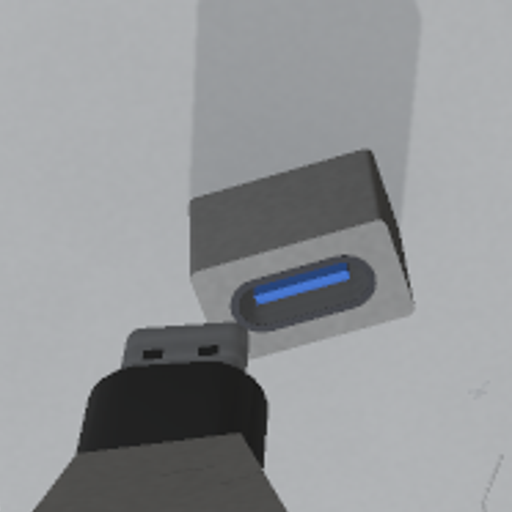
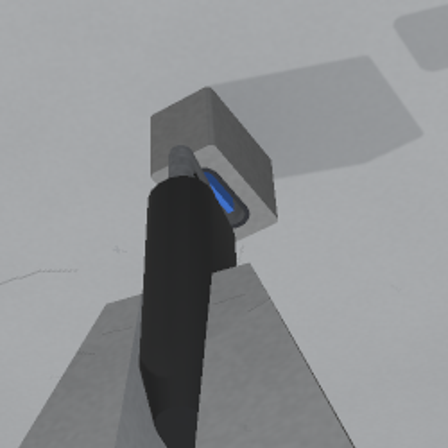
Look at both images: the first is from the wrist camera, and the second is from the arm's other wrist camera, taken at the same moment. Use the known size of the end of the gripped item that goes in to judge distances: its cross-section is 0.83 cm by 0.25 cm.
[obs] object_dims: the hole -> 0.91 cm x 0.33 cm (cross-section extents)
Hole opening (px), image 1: (303, 294)
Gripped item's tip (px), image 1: (188, 338)
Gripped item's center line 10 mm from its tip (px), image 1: (173, 433)
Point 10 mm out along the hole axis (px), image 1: (312, 381)
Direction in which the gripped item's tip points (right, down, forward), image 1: [0.10, -0.43, 0.90]
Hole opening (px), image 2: (215, 198)
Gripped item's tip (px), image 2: (192, 174)
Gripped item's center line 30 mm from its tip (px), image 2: (189, 390)
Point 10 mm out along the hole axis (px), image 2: (219, 265)
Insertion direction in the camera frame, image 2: [0.03, -0.69, 0.72]
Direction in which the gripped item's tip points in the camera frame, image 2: [0.07, -0.62, 0.78]
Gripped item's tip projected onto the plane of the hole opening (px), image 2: (191, 147)
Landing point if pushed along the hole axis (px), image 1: (187, 302)

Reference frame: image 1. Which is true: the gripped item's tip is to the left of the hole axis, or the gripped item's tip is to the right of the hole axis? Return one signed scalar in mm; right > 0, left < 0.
-7.9

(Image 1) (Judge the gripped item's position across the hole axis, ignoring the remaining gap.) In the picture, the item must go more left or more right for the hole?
More right

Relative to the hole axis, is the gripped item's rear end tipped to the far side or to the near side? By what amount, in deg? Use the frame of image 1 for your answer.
0°

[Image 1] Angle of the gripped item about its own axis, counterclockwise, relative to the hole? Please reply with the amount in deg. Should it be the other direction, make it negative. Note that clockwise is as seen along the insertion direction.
-10

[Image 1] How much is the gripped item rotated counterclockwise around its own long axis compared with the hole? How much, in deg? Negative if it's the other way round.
-10

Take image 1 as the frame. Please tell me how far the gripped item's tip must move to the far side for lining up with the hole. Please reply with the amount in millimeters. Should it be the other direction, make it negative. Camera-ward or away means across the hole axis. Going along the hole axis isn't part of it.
-0.2

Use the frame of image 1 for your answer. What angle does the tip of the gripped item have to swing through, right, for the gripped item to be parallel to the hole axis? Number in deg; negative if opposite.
-6
